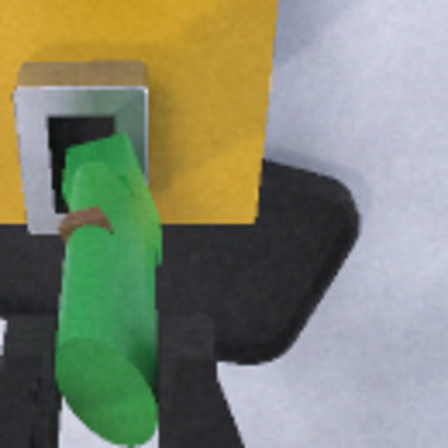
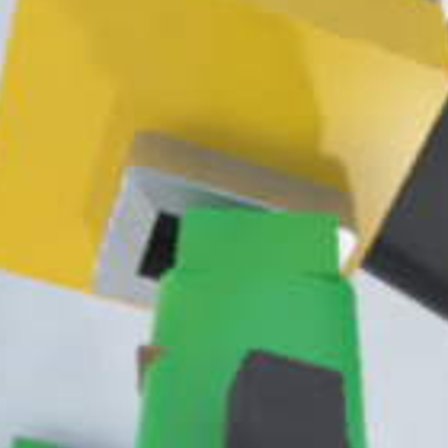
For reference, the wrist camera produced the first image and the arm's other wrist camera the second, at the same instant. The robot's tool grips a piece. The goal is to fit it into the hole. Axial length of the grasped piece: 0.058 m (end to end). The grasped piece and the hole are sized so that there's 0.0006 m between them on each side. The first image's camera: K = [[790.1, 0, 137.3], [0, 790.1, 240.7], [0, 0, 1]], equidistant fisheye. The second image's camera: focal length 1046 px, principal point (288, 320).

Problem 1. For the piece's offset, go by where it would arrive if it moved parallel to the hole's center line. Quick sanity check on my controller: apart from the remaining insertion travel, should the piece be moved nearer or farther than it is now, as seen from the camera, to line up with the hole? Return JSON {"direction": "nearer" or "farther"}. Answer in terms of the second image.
{"direction": "farther"}
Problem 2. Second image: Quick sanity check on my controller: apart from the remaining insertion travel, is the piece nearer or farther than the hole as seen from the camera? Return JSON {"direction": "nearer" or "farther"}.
{"direction": "nearer"}
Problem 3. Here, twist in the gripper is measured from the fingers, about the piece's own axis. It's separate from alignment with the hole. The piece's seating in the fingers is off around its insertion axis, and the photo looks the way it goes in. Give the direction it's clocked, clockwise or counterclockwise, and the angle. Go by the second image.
counterclockwise, 17°
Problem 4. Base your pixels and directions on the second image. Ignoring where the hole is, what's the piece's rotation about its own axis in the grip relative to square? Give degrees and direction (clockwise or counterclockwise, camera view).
17° counterclockwise
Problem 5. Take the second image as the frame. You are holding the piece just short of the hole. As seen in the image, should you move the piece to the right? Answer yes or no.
No
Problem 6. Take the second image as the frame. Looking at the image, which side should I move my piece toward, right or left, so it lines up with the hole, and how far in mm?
Left, 6 mm
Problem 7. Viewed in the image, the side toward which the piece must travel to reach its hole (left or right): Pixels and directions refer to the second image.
Left
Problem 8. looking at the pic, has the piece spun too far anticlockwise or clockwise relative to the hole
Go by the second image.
anticlockwise
